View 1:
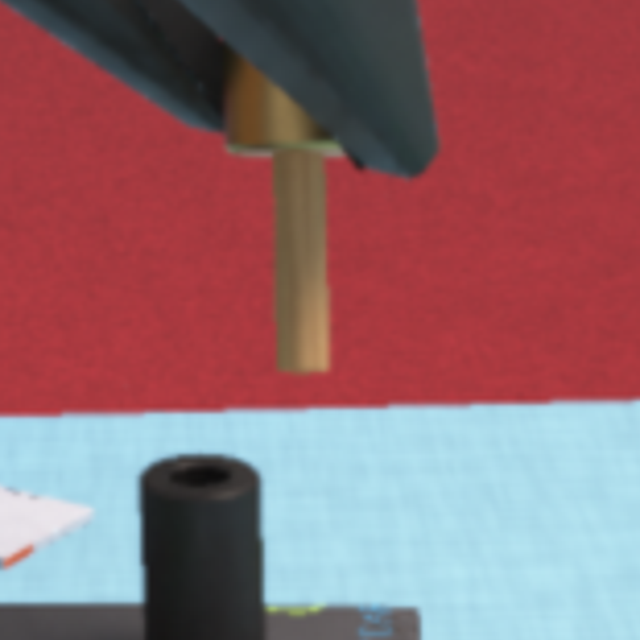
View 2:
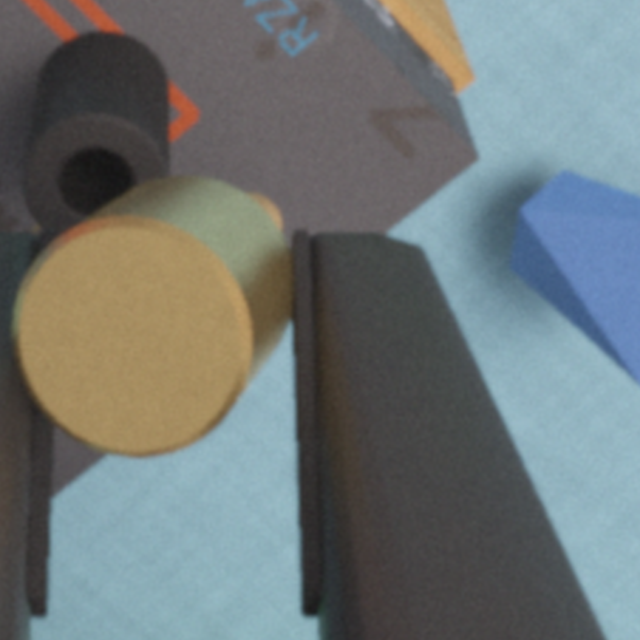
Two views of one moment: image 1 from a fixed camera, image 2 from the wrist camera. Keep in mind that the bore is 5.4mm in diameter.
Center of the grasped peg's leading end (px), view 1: (302, 372)
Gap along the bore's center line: 11.3 mm

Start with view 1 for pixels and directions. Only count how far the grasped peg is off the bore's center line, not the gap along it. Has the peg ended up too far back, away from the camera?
No

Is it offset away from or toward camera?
Toward
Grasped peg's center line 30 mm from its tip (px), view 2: (142, 327)
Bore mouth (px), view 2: (95, 184)
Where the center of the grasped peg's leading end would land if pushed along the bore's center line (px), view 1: (306, 498)
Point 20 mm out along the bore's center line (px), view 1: (191, 254)

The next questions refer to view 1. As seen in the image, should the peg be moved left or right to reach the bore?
Left

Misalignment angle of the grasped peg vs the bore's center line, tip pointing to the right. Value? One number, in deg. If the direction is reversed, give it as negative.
-1

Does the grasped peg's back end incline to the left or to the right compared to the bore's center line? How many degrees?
Right, 1°
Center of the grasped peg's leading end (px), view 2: (250, 224)
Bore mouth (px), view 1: (199, 473)

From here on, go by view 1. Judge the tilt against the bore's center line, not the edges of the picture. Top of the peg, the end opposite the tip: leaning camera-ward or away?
Away
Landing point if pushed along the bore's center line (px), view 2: (244, 157)
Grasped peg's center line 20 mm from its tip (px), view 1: (298, 136)

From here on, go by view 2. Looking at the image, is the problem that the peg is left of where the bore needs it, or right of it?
It's right of it.

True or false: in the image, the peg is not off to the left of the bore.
True
